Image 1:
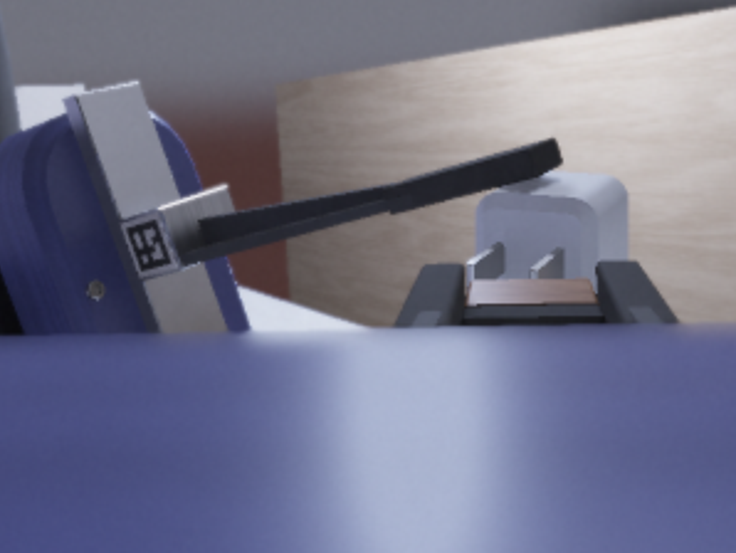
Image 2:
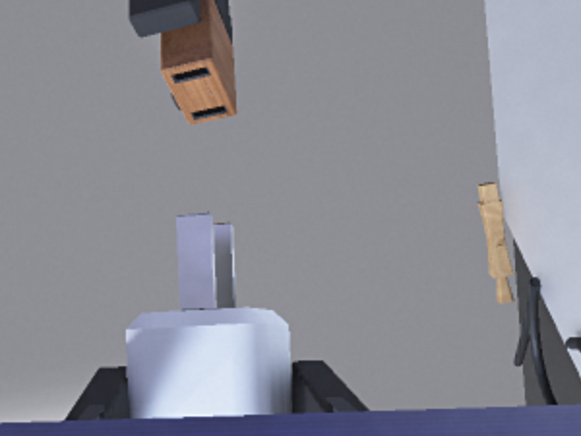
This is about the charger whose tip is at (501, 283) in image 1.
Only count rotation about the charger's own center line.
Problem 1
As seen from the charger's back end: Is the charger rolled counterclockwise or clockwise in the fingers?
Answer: Counterclockwise
